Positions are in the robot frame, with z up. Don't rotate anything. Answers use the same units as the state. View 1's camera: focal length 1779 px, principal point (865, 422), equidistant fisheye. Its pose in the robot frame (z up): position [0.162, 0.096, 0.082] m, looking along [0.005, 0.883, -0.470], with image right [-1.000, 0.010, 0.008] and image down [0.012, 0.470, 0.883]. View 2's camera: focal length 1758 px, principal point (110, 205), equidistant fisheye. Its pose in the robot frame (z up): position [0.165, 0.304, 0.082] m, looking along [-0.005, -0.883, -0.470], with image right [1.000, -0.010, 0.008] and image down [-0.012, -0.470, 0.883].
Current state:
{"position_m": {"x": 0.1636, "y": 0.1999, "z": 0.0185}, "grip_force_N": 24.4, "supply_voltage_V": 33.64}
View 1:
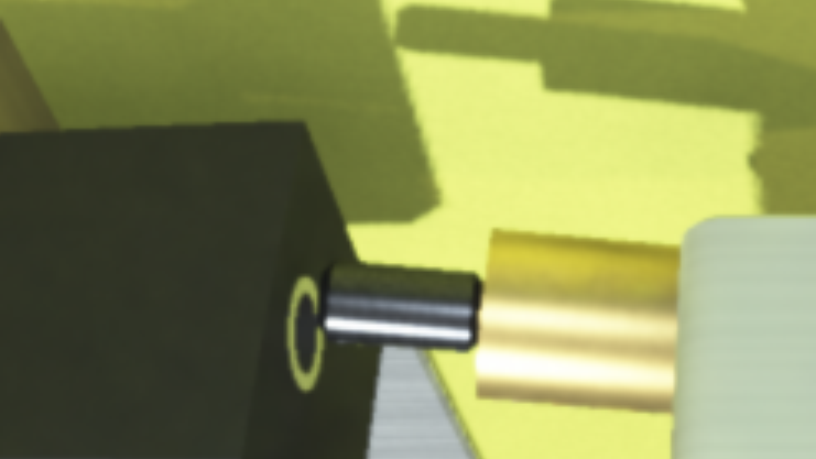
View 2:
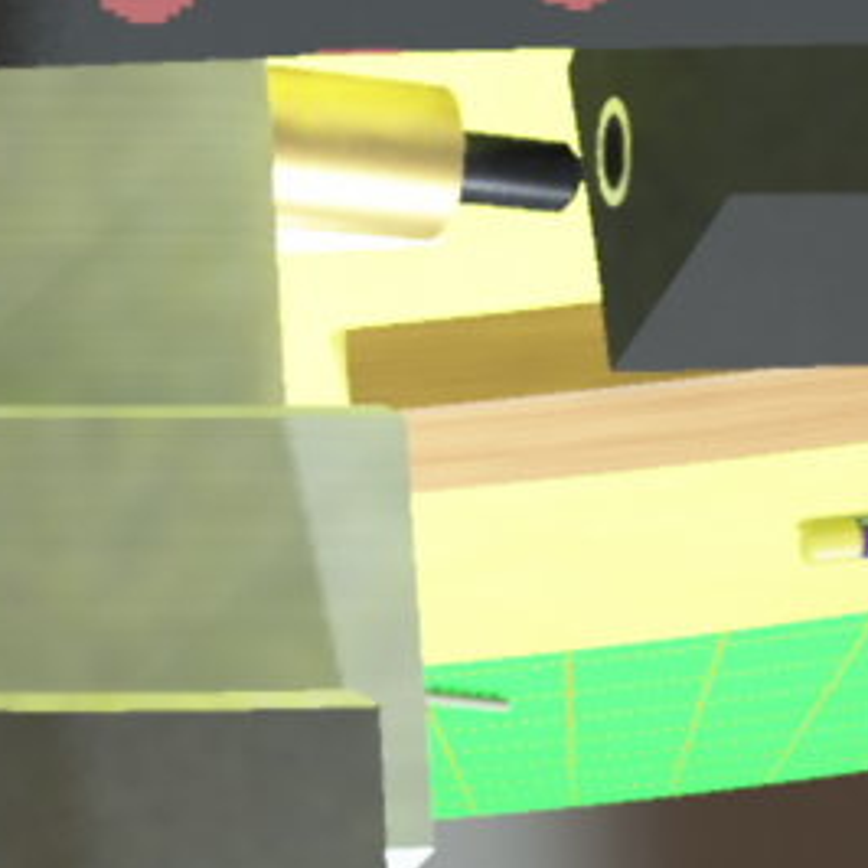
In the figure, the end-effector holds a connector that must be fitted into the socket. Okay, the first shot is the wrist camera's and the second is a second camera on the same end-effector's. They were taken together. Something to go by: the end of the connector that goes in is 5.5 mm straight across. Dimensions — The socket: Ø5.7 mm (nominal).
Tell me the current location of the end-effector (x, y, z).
{"x": 0.1636, "y": 0.1999, "z": 0.0185}
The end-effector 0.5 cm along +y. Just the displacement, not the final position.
{"x": 0.0000, "y": 0.0050, "z": 0.0000}
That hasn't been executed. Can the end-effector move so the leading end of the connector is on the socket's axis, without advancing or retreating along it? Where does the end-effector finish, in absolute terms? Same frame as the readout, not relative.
{"x": 0.1637, "y": 0.2041, "z": 0.0186}
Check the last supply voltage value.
33.64 V
